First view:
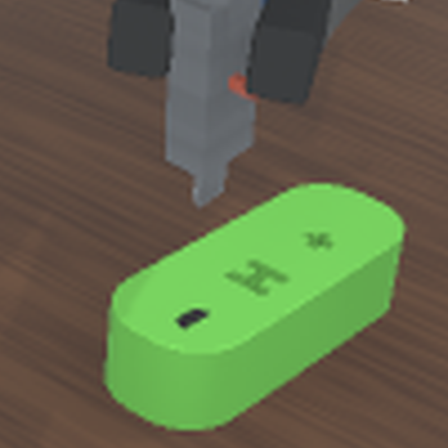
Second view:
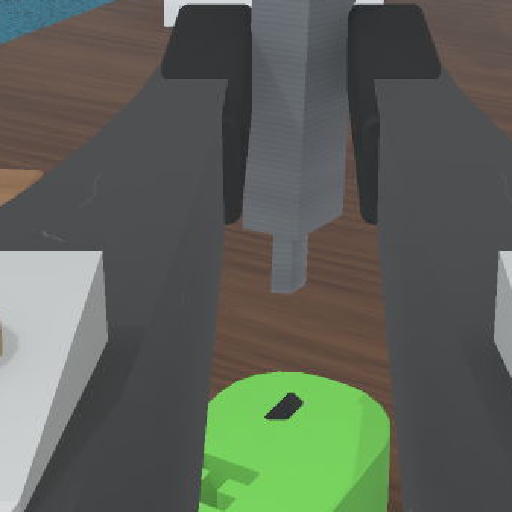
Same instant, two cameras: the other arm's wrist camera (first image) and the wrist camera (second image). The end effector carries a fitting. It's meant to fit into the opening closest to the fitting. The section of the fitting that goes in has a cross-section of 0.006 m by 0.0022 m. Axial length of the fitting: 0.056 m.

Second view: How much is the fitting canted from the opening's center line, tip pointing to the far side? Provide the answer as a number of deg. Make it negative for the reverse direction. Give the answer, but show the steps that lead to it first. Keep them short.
Tip at (290, 287)
30 mm back along its center line: (303, 37)
If it were straight, that would be at (293, 45)
The difference has a component of 9.6 px to the far side
At about 2.52 px/mm, that's 9.6 / 2.52 = 3.8 mm
Its upper end leans asin(3.8 / 30) = 7° that way, so its tip points to the near side
Answer: -7

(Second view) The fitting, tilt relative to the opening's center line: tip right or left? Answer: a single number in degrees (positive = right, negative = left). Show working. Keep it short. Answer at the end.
Tip at (290, 287)
30 mm back along its center line: (303, 37)
If it were straight, that would be at (293, 45)
The difference has a component of 9.7 px right
At about 8.89 px/mm, that's 9.7 / 8.89 = 1.1 mm
Its upper end leans asin(1.1 / 30) = 2° that way, so its tip points left
Answer: -2

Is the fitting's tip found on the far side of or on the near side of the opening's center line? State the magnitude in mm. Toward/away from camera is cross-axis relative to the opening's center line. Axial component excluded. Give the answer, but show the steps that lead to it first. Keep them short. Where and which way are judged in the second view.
The second view: tip at (290, 287), opening at (286, 407)
The first view: tip at (206, 196), opening at (191, 317)
Let g be the gap along the axis, d the offset away from the second view's camera, and s the offset to the right in the second view
s ≈ 0.3 mm
In the second view it looks 13.8 mm out along the axis: 0.83 g + 0.55 d = 13.8
In the first view it looks 18.3 mm out along the axis: 0.83 g - 0.56 d + 0.07 s = 18.3
Solving: g = 19.3 mm, d = -4.0 mm
Answer: near side, 4.0 mm

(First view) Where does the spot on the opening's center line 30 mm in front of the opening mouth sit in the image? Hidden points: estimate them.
(211, 147)

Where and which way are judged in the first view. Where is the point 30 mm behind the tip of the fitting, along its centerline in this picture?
(215, 24)

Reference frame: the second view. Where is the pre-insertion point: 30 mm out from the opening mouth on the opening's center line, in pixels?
(288, 190)

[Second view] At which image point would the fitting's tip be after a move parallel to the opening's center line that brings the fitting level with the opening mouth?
(288, 427)

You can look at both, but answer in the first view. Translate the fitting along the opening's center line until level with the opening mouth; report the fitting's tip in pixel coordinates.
(194, 302)
